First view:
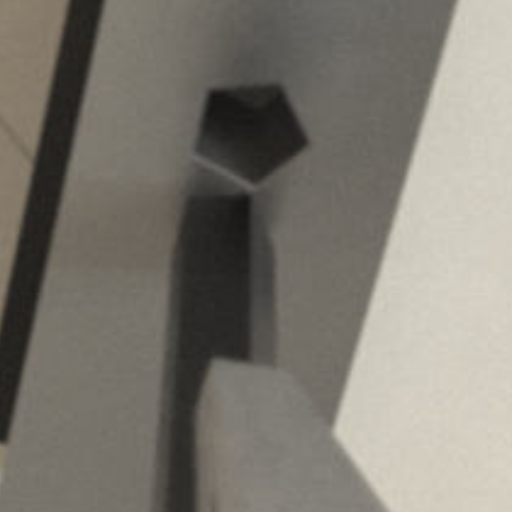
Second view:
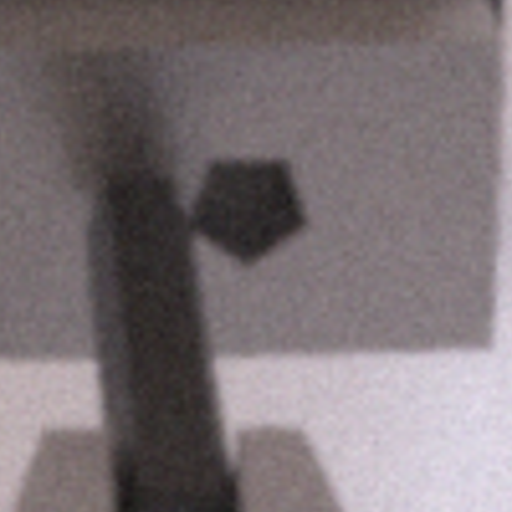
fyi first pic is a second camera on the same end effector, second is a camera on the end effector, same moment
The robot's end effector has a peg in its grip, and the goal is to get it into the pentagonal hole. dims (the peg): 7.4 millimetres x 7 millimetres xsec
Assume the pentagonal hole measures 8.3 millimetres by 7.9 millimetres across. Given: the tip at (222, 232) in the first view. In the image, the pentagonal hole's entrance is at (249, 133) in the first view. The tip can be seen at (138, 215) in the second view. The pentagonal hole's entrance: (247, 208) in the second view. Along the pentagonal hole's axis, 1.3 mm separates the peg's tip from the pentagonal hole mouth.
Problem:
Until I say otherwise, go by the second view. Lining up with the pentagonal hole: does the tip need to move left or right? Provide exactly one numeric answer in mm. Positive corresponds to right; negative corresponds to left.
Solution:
7.5

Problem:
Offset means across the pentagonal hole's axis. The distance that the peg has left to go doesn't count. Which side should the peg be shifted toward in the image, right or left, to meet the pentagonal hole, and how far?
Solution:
Right, 7.5 mm

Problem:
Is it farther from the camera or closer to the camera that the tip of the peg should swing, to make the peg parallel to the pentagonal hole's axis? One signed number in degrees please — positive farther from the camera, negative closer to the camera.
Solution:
1

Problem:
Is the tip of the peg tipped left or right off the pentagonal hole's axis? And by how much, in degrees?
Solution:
2 deg left

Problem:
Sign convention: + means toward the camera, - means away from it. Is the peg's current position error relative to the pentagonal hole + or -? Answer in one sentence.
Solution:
The error is +.

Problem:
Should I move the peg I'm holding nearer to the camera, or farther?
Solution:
I should move it farther.
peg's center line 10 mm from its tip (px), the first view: (220, 293)
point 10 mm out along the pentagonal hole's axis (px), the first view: (246, 192)
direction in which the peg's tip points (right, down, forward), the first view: [0.15, -0.34, 0.93]
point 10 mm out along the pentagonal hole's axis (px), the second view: (255, 267)
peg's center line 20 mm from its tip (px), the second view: (155, 344)
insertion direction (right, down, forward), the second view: [0.00, -0.26, 0.97]
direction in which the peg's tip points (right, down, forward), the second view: [-0.03, -0.27, 0.96]
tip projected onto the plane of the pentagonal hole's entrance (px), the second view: (138, 207)
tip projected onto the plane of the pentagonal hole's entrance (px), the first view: (222, 225)

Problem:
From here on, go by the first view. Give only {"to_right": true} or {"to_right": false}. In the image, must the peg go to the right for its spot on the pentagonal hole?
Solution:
{"to_right": true}

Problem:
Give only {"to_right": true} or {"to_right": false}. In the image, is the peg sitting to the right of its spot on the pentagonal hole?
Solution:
{"to_right": false}
